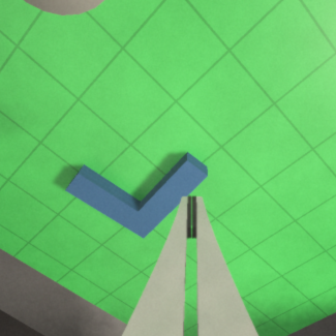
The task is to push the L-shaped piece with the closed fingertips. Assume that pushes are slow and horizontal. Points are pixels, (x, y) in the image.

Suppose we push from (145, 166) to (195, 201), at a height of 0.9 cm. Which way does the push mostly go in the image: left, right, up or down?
right

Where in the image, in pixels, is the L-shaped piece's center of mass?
(140, 196)

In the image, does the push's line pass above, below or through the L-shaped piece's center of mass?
Above it

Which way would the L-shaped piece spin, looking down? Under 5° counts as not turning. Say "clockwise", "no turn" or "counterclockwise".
clockwise
